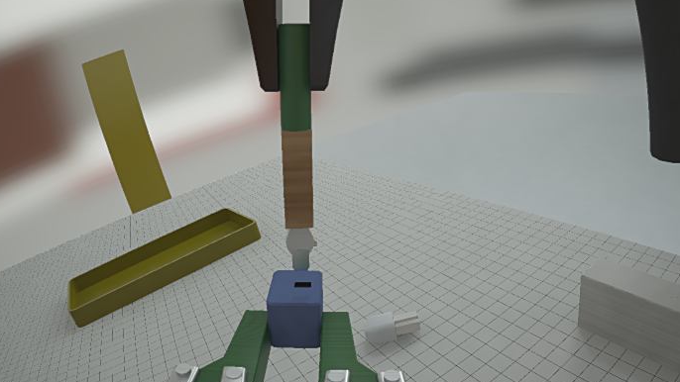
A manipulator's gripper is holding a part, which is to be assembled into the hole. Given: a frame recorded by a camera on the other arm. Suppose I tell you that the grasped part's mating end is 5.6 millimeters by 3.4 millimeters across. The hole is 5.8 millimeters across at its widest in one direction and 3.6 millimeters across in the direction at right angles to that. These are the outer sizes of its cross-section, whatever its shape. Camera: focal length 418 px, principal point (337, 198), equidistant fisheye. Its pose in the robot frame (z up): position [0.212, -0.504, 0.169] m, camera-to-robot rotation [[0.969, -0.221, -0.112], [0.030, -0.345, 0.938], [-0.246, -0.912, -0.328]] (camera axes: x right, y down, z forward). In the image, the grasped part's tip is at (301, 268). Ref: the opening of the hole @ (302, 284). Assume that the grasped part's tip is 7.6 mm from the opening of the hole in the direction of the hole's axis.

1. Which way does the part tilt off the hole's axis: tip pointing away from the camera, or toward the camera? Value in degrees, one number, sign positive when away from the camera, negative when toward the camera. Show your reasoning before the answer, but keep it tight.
If it were straight, the part would be seen about 60° from end-on
It's seen about 60° from end-on
Its rear end leans 60 - 60 = 0°
Answer: 0

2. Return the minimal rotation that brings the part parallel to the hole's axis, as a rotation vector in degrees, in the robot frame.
[0, 0, 0]

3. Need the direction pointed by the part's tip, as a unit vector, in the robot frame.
[-0.25, 0.00, -0.97]

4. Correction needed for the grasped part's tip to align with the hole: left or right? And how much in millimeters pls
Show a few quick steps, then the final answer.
Tip at (301, 268), hole at (302, 284)
Gap along the axis ≈ 7.6 mm
Pushed straight in, it lands at (301, 288)
Its miss has a component of 1.0 px left
Scale that way ≈ 2.93 px/mm
Offset = 1.0 / 2.93 = 0.3 mm
Answer: right, 0.3 mm

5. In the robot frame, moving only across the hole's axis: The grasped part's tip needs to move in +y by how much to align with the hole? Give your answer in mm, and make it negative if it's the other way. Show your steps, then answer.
Move right ≈ 0.3 mm, along [0.96, 0.13, -0.24]
Move away from the camera ≈ 2.2 mm, along [-0.12, 0.99, 0.03]
y: 0.3 × 0.13 + 2.2 × 0.99 = 2.2 mm
Answer: +2.2

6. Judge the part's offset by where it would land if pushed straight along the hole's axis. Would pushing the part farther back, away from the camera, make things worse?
No

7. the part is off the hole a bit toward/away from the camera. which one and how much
toward, 2.2 mm

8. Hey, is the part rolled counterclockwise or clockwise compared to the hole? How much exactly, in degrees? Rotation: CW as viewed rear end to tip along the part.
Unclear from this view: somewhere between 12° clockwise and 16° counterclockwise. A closer look or another angle would help.
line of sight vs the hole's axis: 58°
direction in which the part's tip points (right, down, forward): [0.00, 0.94, 0.35]
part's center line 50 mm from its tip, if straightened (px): (296, 116)
